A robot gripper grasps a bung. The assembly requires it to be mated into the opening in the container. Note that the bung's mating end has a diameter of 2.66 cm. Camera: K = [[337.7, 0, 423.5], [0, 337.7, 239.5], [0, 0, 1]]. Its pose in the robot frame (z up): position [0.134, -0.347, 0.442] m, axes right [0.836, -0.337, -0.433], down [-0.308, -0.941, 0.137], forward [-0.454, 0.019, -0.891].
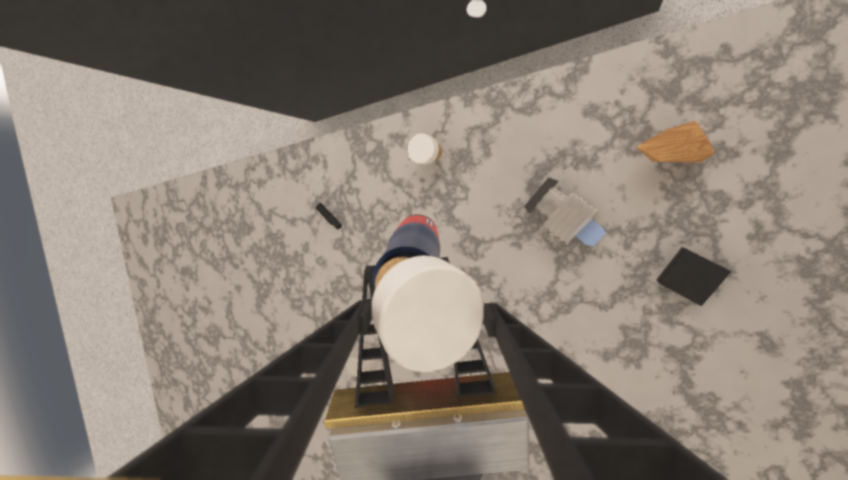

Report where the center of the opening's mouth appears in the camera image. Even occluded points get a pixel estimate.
(406, 279)

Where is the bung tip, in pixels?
(400, 282)

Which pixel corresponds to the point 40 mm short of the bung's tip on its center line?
(430, 315)

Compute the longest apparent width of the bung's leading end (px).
52 px

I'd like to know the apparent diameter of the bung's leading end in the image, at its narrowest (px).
47 px

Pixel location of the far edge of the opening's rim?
(398, 306)

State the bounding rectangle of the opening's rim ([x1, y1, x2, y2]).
[377, 251, 435, 307]

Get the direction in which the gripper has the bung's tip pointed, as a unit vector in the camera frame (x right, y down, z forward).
[-0.32, -0.17, 0.93]

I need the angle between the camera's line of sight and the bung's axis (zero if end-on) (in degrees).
23°

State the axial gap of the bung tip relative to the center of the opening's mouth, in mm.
6 mm

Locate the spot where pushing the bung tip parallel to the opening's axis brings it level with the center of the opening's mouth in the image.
(401, 278)

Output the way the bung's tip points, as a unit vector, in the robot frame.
[-0.64, 0.28, -0.71]

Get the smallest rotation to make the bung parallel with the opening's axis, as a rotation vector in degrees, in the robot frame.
[-8, -18, 0]

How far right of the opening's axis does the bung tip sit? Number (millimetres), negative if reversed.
-2

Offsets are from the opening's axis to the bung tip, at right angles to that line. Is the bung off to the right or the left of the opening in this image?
The left

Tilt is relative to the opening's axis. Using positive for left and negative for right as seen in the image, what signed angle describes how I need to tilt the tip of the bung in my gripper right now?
-19°

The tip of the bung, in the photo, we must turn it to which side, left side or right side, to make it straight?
right

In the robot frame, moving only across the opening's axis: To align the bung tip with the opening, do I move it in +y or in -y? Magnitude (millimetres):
-y, 1 mm
